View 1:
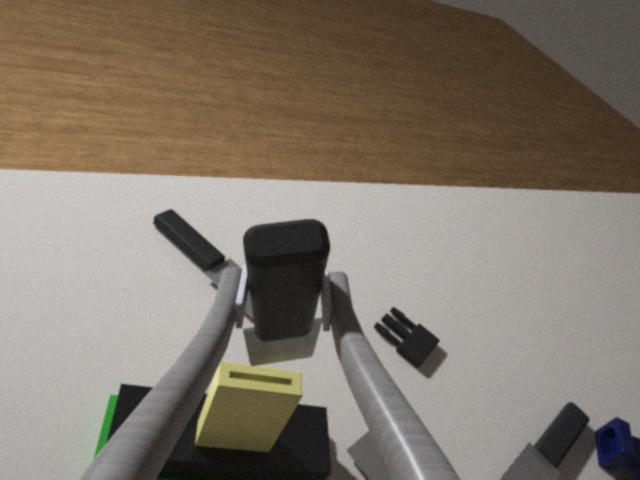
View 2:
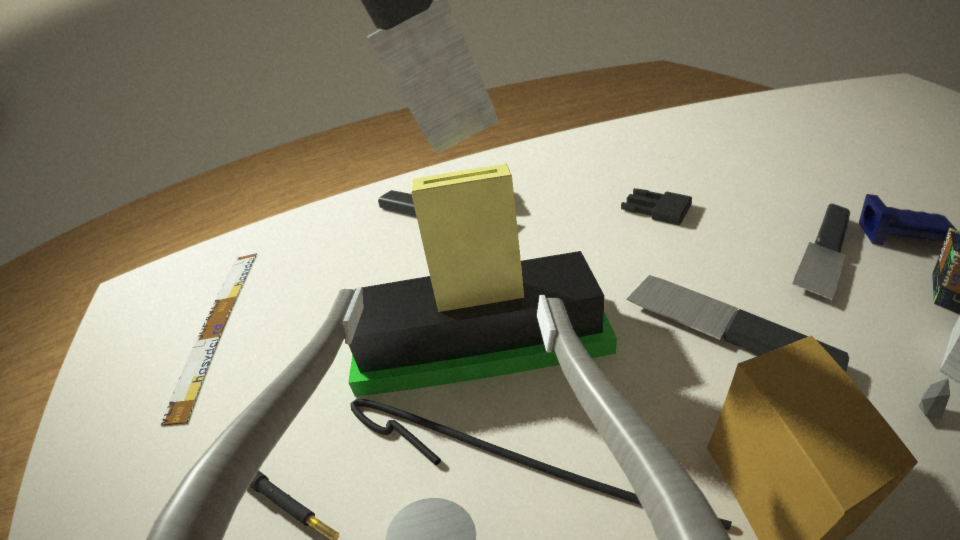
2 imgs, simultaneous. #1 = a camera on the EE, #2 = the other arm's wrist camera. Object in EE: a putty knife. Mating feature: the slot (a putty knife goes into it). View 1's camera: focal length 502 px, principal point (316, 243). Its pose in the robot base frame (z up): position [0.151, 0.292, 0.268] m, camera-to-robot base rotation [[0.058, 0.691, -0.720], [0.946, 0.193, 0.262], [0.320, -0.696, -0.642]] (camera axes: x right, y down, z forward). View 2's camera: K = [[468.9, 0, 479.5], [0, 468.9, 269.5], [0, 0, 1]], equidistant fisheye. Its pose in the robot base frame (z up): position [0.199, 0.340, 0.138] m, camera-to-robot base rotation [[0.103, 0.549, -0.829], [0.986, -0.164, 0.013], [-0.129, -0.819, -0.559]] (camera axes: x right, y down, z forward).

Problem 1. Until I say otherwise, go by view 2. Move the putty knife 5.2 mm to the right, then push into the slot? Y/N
No. That move goes the wrong way. Tilt the putty knife's top 14.0° to the right and 21.5° further from the camera, pivoting on its tip. Twist it 10.6° clockwise, as seen from its top. Shift the putty knife 5.2 mm to the left. Then guide it straight in.
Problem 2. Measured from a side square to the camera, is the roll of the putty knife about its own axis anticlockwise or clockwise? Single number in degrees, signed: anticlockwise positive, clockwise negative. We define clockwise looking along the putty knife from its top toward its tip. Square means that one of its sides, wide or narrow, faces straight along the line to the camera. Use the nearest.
4.2
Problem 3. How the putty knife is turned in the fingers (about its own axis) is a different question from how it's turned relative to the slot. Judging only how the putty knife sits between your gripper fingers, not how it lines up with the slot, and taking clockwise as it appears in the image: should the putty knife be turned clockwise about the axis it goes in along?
Yes
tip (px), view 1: (281, 361)
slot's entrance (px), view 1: (261, 378)
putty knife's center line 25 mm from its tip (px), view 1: (282, 347)
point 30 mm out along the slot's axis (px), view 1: (278, 341)
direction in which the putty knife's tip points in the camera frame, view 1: [-0.07, 0.43, 0.90]
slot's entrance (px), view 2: (460, 176)
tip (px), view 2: (467, 137)
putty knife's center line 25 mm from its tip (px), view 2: (443, 88)
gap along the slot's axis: 15.8 mm
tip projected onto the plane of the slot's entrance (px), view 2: (473, 174)
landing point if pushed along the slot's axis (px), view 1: (272, 379)
